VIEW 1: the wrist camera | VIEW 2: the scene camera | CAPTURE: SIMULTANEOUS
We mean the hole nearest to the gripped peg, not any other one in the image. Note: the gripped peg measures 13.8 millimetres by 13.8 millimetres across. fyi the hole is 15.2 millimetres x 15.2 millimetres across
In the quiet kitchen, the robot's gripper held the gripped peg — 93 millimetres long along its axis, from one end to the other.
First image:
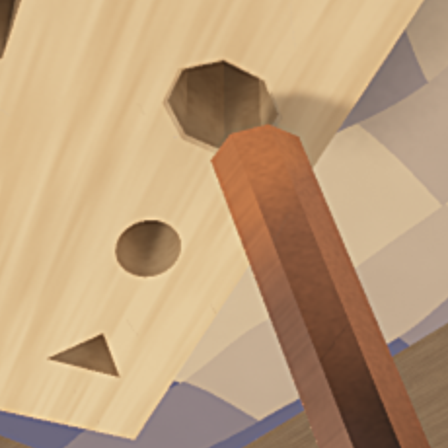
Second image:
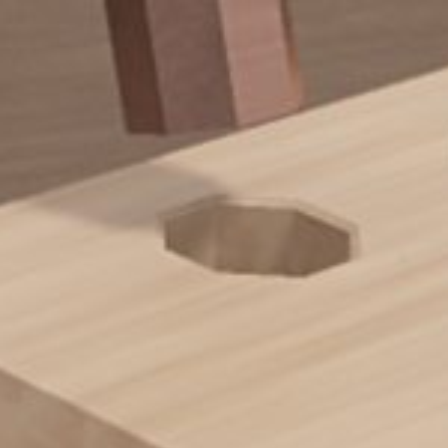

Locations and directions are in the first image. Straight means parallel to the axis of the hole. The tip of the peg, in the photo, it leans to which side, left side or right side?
left
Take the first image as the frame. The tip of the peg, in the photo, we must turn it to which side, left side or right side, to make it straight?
right
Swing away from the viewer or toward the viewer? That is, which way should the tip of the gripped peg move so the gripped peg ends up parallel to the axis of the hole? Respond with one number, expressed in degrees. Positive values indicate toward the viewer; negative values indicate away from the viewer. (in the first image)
-7.1
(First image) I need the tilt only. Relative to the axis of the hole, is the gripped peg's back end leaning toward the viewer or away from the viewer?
Away
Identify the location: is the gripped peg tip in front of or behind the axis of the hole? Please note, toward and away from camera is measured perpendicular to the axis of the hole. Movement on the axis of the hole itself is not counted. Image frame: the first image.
Behind
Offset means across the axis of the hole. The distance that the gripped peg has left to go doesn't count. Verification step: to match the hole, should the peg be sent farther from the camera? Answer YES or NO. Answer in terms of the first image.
NO
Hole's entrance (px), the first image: (223, 110)
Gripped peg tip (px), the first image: (258, 161)
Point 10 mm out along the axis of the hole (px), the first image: (223, 152)
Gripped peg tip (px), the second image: (215, 116)
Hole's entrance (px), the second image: (258, 234)
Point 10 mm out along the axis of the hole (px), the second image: (266, 116)
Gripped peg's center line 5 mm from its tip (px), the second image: (205, 53)
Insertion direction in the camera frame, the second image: [-0.08, 0.84, 0.54]
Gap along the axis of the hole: 8.2 mm
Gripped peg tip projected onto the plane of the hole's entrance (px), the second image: (210, 212)
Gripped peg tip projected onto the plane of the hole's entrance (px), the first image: (258, 127)
